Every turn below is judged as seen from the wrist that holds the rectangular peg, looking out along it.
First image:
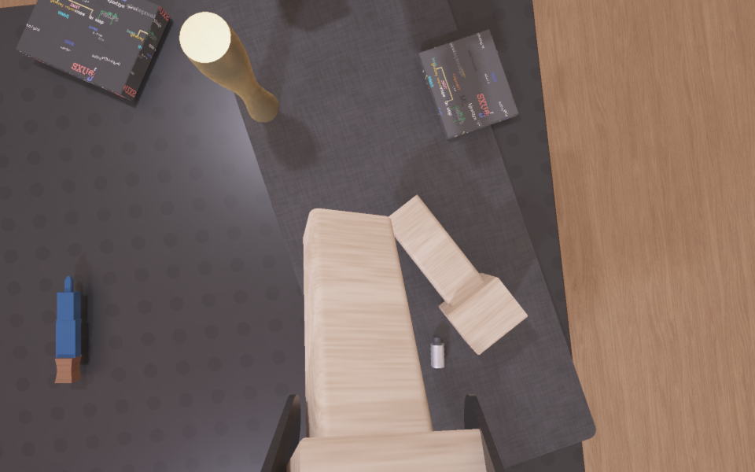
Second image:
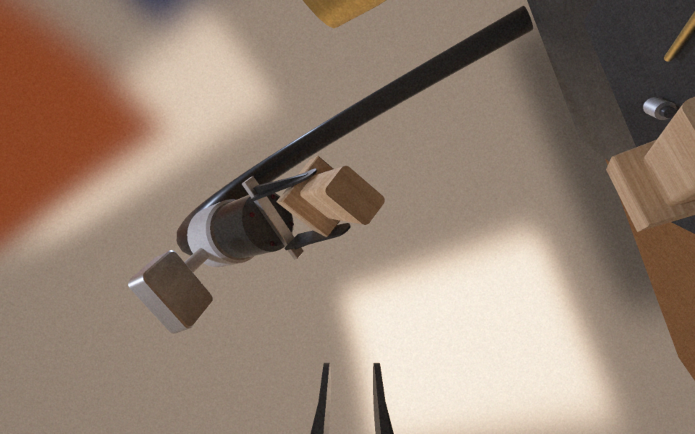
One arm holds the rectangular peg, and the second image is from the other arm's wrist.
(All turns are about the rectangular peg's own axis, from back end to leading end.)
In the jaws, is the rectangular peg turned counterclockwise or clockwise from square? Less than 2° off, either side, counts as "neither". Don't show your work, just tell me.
Clockwise

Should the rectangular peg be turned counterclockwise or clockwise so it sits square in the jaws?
Counterclockwise
